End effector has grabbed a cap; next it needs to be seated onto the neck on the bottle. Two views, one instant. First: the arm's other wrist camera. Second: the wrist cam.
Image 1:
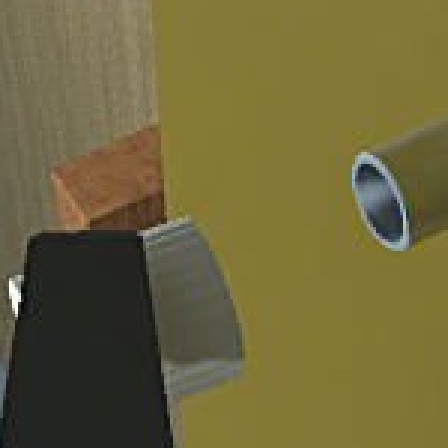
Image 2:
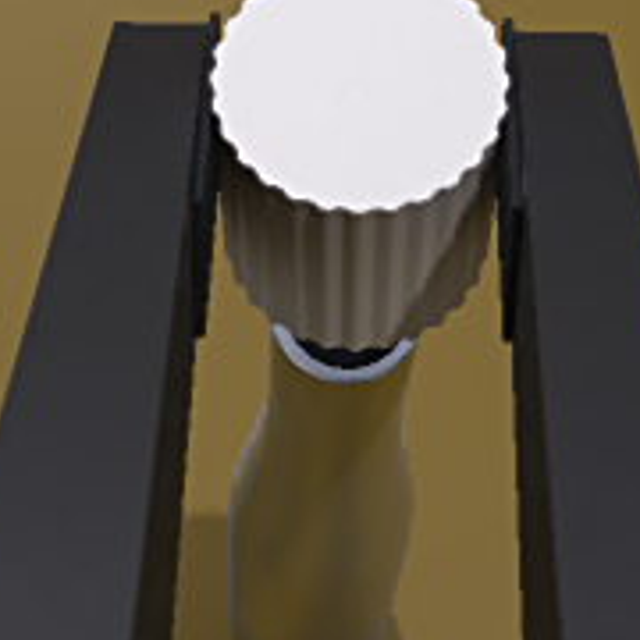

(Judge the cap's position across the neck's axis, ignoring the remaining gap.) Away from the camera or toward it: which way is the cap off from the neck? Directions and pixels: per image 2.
toward
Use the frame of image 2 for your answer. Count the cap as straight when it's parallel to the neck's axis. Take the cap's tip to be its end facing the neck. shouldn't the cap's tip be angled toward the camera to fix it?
no
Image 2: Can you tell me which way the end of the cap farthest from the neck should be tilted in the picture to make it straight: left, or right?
Right
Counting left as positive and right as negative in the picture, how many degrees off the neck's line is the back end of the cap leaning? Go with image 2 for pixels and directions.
3°
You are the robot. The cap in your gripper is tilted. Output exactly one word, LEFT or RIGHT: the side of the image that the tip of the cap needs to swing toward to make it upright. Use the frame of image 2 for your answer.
LEFT
